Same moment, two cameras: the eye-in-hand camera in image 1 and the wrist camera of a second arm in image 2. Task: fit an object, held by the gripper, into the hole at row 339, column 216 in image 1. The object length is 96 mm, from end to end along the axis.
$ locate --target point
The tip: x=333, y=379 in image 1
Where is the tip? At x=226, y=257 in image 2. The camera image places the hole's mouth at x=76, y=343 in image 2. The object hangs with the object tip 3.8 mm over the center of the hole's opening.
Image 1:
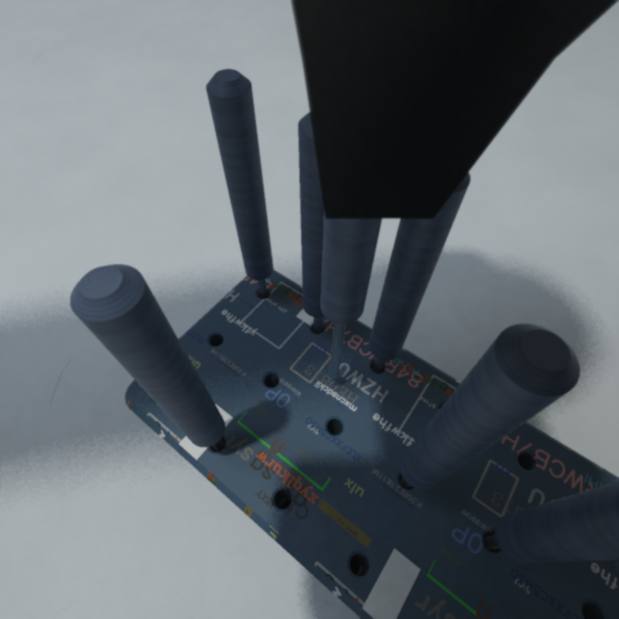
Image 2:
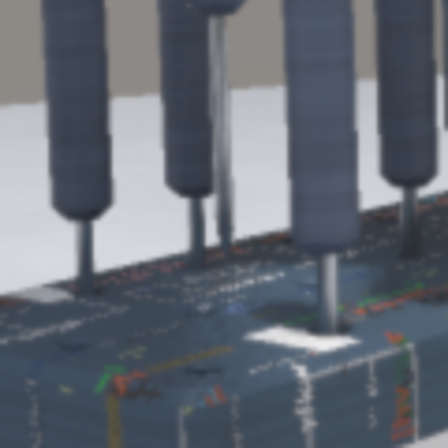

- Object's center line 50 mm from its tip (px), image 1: x=346, y=266
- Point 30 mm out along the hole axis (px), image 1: x=192, y=281
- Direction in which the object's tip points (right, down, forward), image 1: [0.00, 0.56, 0.83]
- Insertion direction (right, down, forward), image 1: [0.00, 0.56, 0.83]
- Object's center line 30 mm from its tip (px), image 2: x=218, y=52
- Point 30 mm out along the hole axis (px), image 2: x=66, y=113
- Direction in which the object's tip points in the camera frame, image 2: [0.04, 0.99, 0.11]
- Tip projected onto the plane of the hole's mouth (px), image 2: x=227, y=283
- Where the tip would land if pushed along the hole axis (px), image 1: x=332, y=384
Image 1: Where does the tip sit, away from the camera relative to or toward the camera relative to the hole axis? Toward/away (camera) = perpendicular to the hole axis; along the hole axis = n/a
Toward
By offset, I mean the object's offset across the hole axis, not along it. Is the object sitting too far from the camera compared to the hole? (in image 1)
No
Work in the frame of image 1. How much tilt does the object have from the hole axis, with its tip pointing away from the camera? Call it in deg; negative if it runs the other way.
0
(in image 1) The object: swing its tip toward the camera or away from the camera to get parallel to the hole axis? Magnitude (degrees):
0 degrees
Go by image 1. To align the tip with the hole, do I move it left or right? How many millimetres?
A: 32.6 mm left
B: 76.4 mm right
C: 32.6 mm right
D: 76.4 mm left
A
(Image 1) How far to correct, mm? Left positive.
32.6 mm
